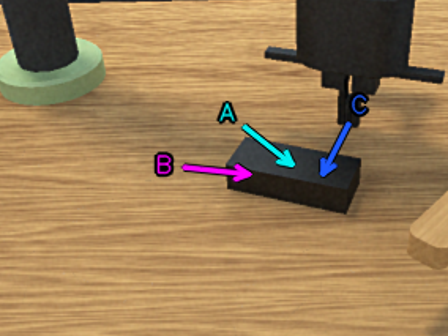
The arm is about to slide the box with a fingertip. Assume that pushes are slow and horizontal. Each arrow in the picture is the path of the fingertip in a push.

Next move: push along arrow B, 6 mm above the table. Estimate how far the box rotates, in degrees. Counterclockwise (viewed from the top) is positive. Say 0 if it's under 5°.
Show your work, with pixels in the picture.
The push goes from [184, 167] to [248, 174].
In the picture, it goes mostly right.
The center of mass is at [293, 173]. Projected to the push's height, it's at [293, 179].
The push's line passes through the center of mass.
Pushing right, through the center of mass, slides it with almost no turn.
Answer: 0
